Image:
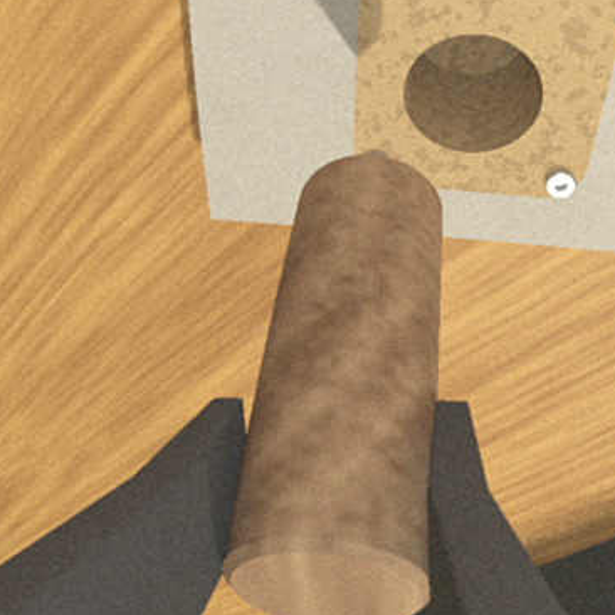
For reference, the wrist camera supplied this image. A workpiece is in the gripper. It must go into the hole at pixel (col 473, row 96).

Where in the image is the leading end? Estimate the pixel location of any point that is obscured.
(371, 209)
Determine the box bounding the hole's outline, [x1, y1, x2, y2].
[403, 34, 543, 152]
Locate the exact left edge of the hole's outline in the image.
(403, 91)
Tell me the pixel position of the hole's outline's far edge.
(467, 152)
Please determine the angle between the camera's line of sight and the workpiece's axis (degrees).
40
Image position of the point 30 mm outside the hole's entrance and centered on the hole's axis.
(474, 182)
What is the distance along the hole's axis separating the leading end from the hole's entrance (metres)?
0.0336
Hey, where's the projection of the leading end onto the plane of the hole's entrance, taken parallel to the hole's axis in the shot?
(385, 109)
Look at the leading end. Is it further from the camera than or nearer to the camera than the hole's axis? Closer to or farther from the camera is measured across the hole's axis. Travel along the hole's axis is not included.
Further
